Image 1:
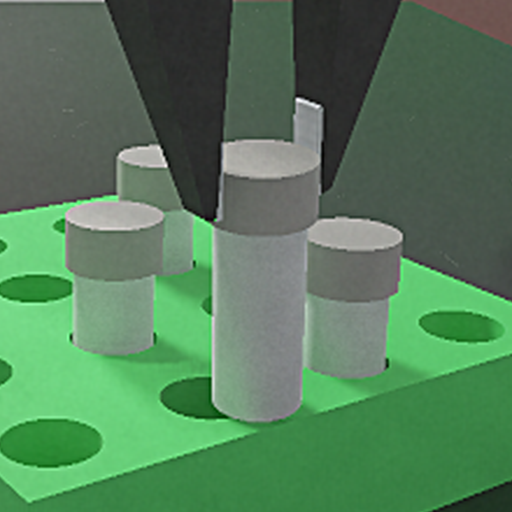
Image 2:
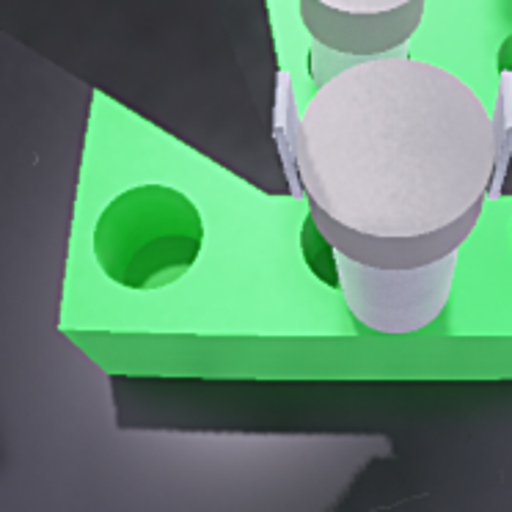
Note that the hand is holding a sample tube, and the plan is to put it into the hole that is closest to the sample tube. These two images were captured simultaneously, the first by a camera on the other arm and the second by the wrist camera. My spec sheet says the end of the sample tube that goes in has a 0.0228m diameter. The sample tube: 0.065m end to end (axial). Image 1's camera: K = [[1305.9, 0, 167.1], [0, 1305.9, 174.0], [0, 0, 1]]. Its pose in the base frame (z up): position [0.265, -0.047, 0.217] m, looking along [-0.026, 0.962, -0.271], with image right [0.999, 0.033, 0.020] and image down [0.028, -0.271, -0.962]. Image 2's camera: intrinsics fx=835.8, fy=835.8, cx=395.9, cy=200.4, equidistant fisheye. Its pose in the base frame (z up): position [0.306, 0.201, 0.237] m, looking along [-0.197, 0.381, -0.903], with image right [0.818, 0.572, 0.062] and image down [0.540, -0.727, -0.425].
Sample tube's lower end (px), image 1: [256, 401]
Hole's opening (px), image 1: [208, 397]
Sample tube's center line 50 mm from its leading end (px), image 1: [260, 218]
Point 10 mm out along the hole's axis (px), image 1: [209, 361]
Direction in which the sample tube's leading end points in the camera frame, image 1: [0.00, 0.94, 0.34]
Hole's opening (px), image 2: [357, 238]
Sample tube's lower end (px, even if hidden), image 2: [395, 281]
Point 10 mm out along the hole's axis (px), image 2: [358, 219]
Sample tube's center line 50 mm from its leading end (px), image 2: [395, 186]
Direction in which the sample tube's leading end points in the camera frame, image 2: [0.00, 0.38, 0.93]
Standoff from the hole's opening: 1.0 mm
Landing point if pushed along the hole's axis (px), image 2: [395, 282]
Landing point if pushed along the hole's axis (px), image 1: [256, 405]

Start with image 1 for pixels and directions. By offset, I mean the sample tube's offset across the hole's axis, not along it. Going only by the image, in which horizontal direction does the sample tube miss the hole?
Rightward

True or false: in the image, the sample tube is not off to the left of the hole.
True

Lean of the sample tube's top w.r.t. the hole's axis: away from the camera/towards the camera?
Towards

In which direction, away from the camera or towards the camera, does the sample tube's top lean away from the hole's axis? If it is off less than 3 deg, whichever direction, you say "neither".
Towards

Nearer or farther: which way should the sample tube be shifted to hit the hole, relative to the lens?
Farther

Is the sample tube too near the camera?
Yes

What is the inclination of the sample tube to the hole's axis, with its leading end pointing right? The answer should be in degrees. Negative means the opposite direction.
1

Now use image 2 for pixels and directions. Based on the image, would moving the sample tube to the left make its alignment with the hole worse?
No

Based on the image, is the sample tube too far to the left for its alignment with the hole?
No

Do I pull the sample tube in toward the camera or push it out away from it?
Push it out away from the camera, 9.0 mm.

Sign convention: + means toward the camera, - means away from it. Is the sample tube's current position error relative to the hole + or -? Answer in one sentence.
The error is +.
